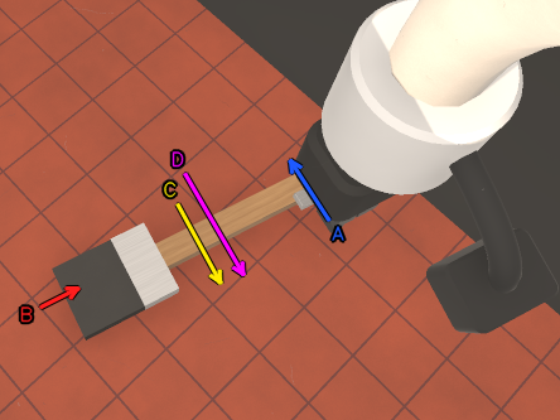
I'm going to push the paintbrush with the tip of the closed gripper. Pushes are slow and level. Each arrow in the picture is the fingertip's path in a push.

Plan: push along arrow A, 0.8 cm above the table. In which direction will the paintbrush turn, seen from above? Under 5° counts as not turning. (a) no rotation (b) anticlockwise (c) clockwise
b
